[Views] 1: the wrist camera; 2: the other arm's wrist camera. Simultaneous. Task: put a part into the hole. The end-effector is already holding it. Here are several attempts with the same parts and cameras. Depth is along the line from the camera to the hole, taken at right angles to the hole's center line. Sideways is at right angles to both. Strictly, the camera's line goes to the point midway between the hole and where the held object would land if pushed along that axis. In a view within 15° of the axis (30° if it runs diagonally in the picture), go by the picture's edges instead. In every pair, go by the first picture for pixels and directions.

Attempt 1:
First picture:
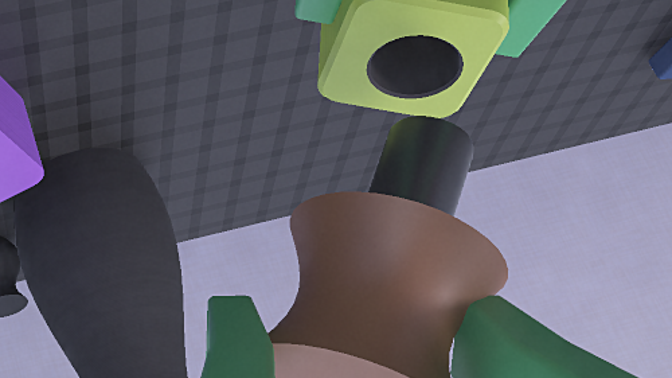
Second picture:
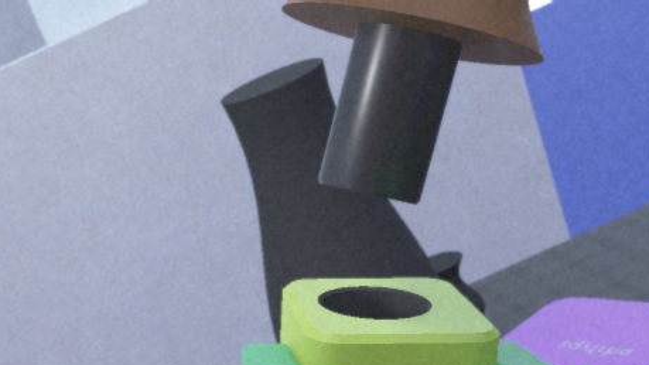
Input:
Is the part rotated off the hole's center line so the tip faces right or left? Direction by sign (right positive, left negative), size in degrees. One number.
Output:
15
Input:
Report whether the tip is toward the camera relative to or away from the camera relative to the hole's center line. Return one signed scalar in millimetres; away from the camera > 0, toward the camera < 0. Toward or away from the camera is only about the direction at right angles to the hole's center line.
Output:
-1
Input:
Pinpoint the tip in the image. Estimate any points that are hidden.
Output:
x=431, y=140
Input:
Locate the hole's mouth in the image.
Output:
x=414, y=68

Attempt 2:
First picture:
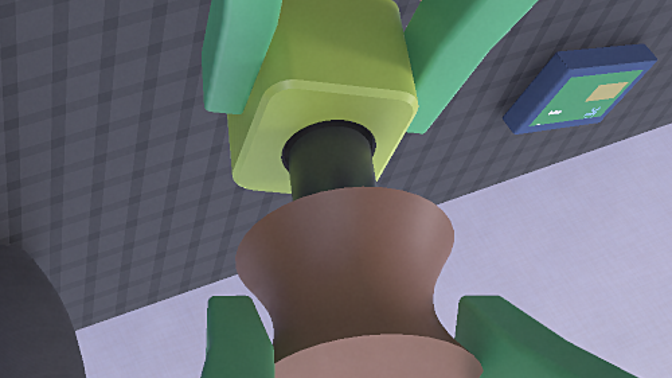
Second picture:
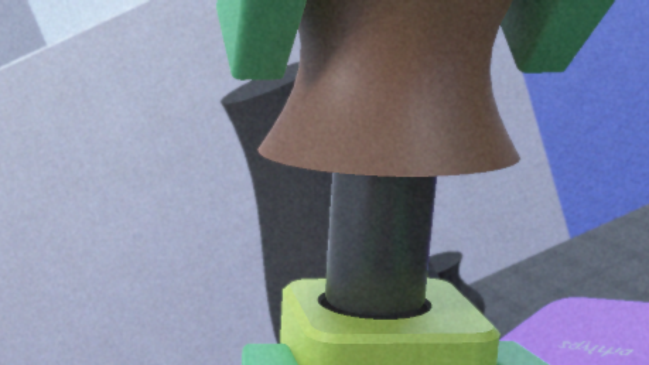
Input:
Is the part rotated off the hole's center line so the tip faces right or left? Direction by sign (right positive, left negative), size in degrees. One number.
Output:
0
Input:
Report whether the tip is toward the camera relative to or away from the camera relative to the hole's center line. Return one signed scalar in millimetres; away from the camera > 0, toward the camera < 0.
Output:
0
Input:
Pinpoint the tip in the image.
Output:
x=328, y=152
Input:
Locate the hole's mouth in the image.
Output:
x=328, y=151

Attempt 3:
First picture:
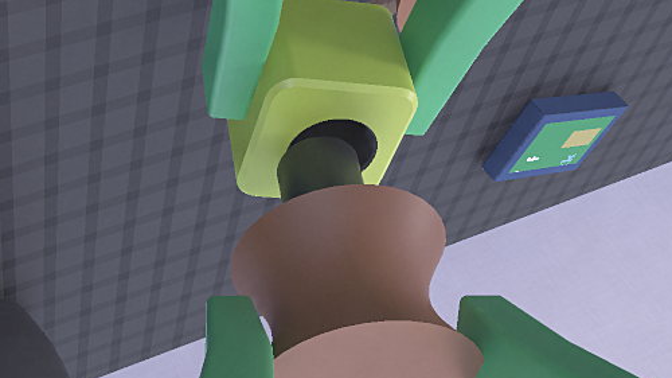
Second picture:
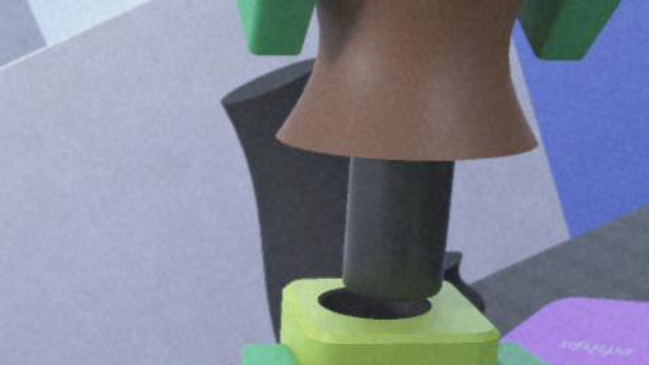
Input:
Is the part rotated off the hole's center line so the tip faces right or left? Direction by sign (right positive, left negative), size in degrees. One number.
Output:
0
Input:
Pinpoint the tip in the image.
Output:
x=316, y=164
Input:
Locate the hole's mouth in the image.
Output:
x=331, y=153

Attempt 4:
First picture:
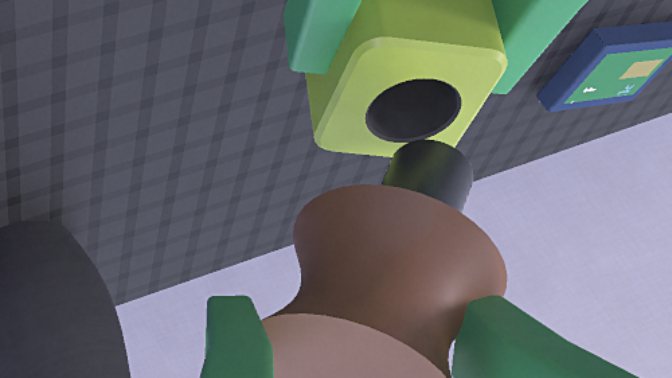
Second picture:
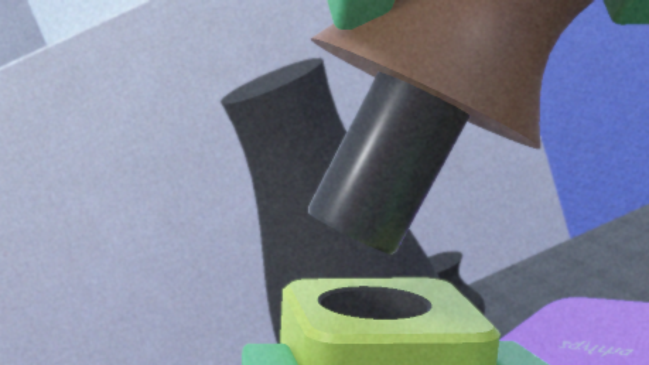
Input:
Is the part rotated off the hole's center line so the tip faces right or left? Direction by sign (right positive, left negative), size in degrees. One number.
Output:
23
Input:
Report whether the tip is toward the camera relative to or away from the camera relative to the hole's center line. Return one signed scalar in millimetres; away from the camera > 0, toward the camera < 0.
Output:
5
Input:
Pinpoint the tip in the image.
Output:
x=432, y=168
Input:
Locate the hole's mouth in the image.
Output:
x=413, y=111

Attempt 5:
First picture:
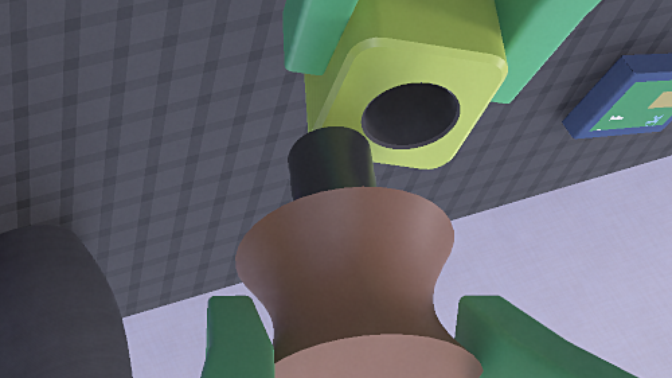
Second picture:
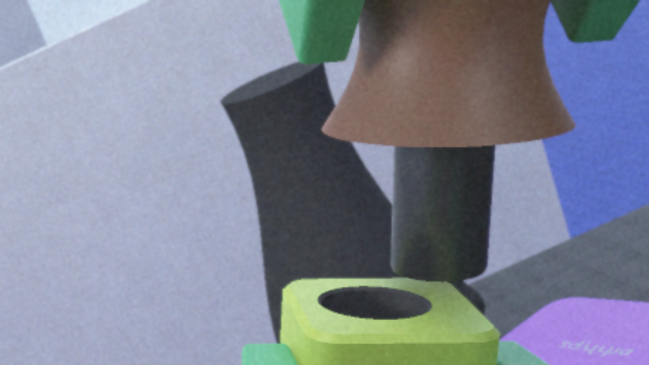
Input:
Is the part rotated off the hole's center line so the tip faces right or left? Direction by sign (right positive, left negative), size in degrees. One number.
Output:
-3
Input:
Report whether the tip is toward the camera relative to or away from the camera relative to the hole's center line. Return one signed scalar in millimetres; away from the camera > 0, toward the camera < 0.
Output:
3
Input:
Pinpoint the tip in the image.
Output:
x=328, y=152
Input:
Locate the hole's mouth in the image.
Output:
x=410, y=117

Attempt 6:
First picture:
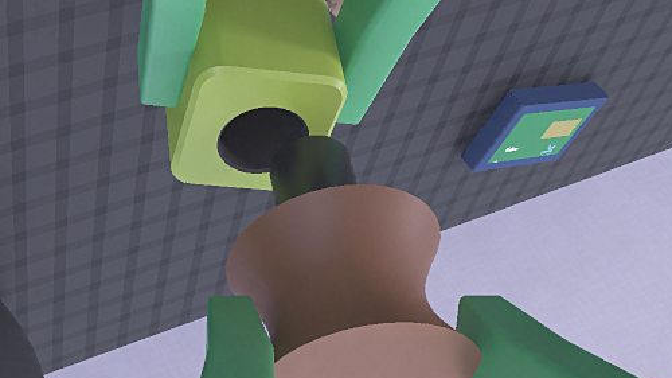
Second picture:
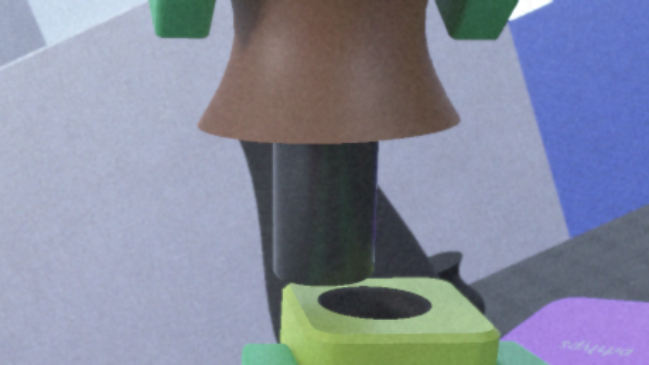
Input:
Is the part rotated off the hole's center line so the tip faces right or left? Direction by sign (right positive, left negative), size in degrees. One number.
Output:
-2
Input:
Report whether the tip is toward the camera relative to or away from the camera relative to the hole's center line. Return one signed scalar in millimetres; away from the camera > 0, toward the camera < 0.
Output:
3
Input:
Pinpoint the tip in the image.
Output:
x=308, y=162
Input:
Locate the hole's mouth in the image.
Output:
x=263, y=141
